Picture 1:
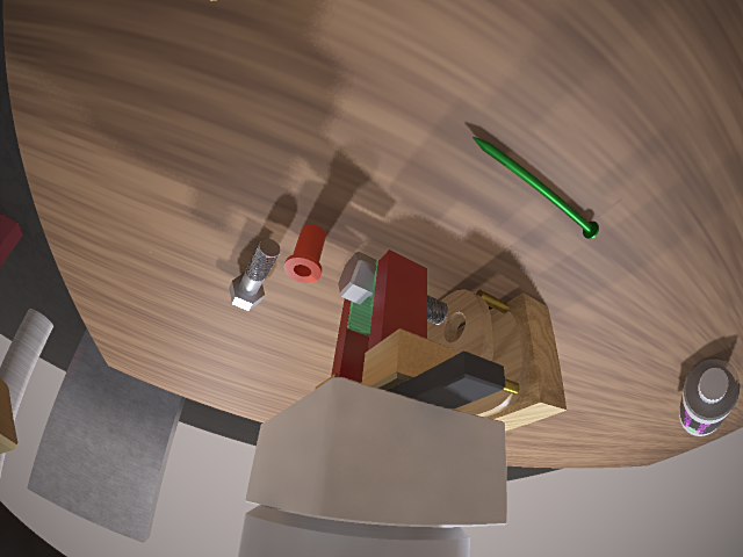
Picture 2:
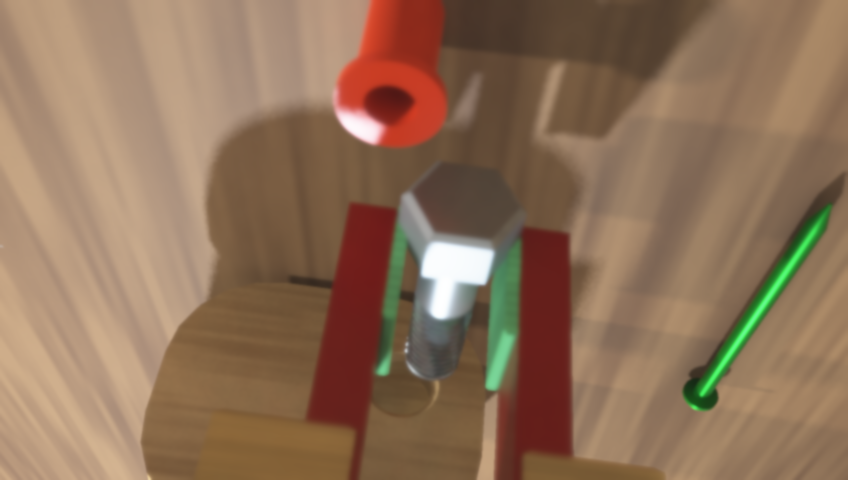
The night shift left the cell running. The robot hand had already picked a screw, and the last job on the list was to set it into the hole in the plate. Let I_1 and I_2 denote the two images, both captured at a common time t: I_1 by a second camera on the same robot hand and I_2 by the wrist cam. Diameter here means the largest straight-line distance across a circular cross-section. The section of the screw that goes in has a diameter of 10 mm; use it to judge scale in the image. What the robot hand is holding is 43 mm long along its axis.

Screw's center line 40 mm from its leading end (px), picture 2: [462, 215]
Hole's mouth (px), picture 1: [454, 327]
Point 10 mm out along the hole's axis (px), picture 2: [406, 356]
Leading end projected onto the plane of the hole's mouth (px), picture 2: [425, 388]
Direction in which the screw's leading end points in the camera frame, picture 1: [0.86, 0.39, 0.34]
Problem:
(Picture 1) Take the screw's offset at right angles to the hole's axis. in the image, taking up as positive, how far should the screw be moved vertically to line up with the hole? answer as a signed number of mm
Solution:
-3 mm
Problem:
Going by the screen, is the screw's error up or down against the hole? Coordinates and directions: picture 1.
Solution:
The error is up on the screen.
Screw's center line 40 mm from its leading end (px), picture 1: [355, 276]
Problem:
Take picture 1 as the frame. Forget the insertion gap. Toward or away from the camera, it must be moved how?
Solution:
Away from the camera
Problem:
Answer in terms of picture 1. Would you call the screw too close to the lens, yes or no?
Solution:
Yes
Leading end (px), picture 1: [441, 314]
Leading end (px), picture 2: [432, 357]
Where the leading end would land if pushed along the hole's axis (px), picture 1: [461, 323]
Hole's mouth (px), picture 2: [401, 383]
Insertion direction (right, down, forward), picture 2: [-0.10, 0.62, 0.78]
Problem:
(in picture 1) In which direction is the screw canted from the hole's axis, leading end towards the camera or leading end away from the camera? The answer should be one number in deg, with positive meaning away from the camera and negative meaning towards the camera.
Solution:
0.0
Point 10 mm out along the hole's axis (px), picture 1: [436, 319]
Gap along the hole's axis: 11 mm
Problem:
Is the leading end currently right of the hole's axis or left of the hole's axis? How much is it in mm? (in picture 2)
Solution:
Right, 5 mm
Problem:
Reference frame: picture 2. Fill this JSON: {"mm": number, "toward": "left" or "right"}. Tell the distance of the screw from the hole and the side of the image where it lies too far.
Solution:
{"mm": 5, "toward": "right"}
